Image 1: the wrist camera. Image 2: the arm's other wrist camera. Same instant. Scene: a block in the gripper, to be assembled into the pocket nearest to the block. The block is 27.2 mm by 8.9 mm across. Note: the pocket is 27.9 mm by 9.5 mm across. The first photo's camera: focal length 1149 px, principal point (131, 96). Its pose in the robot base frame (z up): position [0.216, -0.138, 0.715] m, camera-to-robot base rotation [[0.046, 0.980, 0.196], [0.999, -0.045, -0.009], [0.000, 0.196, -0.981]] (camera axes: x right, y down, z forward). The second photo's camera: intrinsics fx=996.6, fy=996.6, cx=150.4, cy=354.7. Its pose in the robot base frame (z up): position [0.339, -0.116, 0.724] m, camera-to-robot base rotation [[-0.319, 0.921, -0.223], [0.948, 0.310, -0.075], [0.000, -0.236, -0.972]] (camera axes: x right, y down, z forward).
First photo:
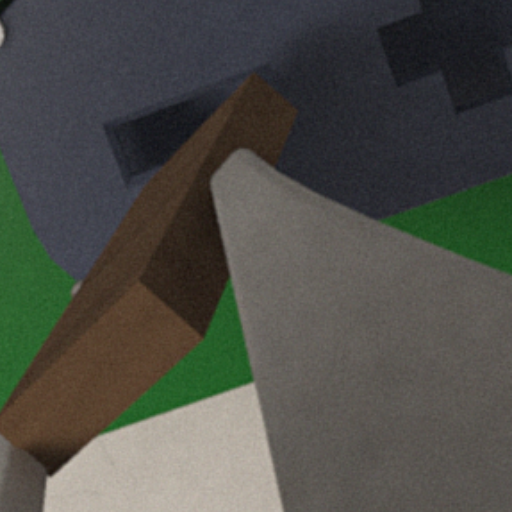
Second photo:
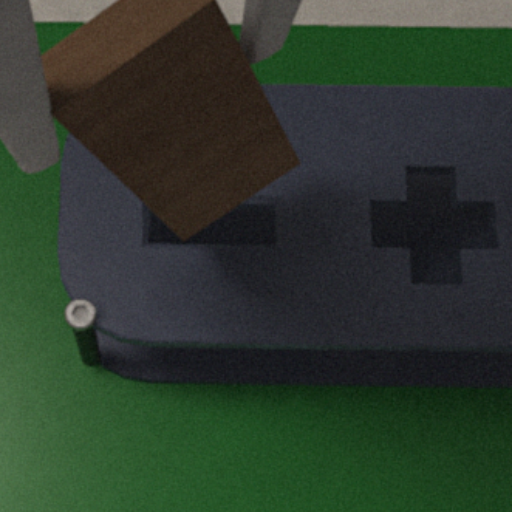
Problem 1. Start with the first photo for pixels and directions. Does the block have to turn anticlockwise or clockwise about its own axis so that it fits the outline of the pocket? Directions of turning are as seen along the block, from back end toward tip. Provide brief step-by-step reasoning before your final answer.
Across its tip, its midline runs from (197, 130) to (240, 168)
Matched to the pocket, that would run from (208, 123) to (228, 174)
So it's rolled about 29° anticlockwise
So: Clockwise
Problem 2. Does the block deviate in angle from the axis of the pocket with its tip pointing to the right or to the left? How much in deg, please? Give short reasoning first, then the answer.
Tip at (218, 149)
50 mm back along its center line: (128, 317)
If it were straight, that would be at (251, 256)
The difference has a component of 121.7 px to the left
At about 8.72 px/mm, that's 121.7 / 8.72 = 14.0 mm
Its back end leans asin(14.0 / 50) = 16° that way, so its tip points to the right
So: Right, 16 degrees
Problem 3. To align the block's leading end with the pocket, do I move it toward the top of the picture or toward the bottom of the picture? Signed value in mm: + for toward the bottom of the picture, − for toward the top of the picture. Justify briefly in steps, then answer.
Tip at (218, 149), pocket at (198, 126)
Gap along the axis ≈ 19.5 mm
Pushed straight in, it lands at (210, 122)
Its miss has a component of 4.5 px toward the top of the picture
Scale that way ≈ 5.69 px/mm
Offset = 4.5 / 5.69 = 0.8 mm
So: 0.8
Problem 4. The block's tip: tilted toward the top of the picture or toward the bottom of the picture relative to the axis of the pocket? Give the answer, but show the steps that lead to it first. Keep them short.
Tip at (218, 149)
50 mm back along its center line: (128, 317)
If it were straight, that would be at (251, 256)
The difference has a component of 69.4 px toward the bottom of the picture
At about 8.3 px/mm, that's 69.4 / 8.3 = 8.4 mm
Its back end leans asin(8.4 / 50) = 10° that way, so its tip points toward the top of the picture
So: Up
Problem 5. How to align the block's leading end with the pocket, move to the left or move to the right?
Left
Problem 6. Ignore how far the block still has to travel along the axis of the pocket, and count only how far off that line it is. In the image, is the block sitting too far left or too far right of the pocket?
Right
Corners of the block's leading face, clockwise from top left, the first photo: (253, 71), (298, 110), (185, 222), (144, 185)
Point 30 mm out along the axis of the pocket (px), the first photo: (209, 172)
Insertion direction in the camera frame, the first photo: [0.00, -0.20, 0.98]
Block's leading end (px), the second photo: (230, 185)
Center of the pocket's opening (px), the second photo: (213, 221)
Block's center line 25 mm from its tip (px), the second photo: (195, 138)
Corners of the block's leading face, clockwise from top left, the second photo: (162, 206), (277, 128), (301, 163), (183, 241)
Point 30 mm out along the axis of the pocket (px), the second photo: (223, 162)
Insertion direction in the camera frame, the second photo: [0.00, 0.24, 0.97]
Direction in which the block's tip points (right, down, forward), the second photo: [0.32, 0.17, 0.93]
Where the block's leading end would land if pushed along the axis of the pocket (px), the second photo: (223, 221)
